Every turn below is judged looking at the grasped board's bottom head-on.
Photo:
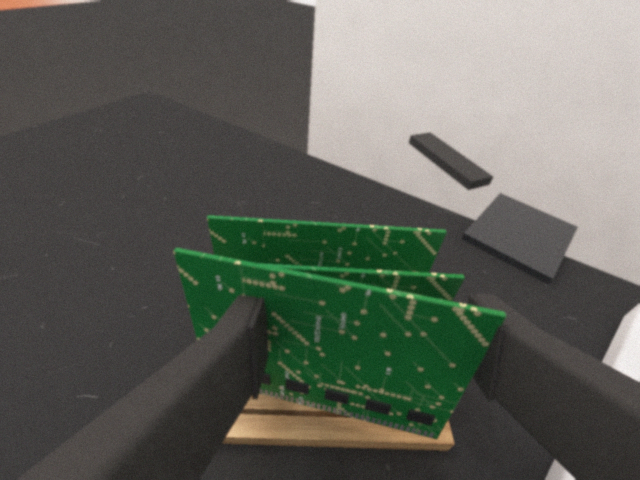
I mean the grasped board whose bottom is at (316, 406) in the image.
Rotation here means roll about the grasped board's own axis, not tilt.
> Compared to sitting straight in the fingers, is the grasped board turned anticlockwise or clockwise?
anticlockwise
